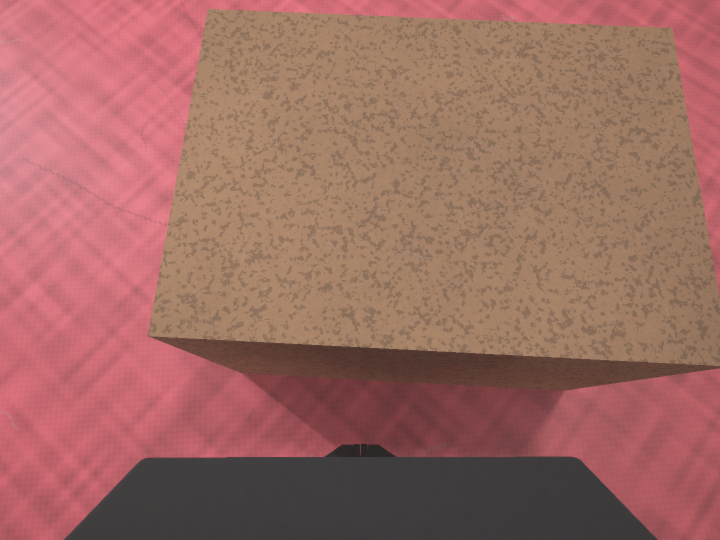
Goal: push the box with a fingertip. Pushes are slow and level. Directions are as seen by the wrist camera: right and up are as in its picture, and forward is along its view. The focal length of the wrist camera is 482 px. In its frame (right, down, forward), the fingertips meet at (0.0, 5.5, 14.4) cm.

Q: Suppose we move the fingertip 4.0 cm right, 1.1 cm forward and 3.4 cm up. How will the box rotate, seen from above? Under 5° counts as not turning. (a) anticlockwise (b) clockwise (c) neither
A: a
